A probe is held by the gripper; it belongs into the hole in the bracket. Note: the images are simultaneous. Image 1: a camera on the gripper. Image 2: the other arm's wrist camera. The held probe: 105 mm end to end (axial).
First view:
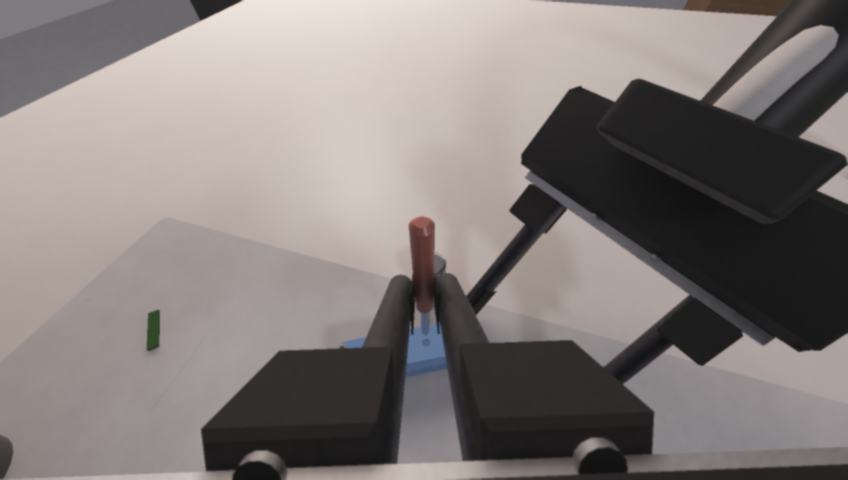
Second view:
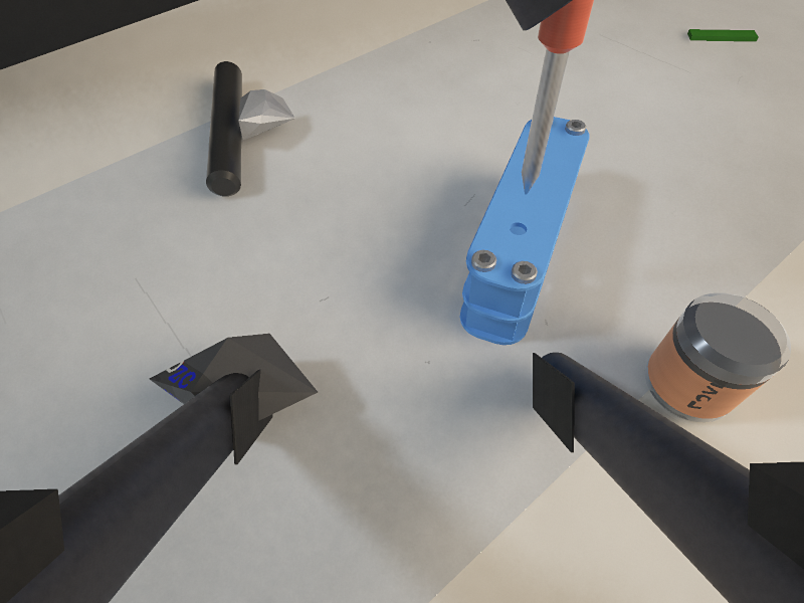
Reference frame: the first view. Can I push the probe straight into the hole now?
Yes. It's lined up and straight, so slide it straight in.
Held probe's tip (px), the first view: (425, 335)
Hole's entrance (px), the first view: (425, 342)
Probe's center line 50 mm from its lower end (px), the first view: (424, 297)
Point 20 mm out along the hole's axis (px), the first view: (425, 331)
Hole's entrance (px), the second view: (518, 228)
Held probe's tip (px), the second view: (525, 193)
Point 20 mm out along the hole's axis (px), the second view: (530, 174)
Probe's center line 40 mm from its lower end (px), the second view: (558, 46)
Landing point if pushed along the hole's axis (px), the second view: (518, 228)
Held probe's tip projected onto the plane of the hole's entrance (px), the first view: (425, 342)
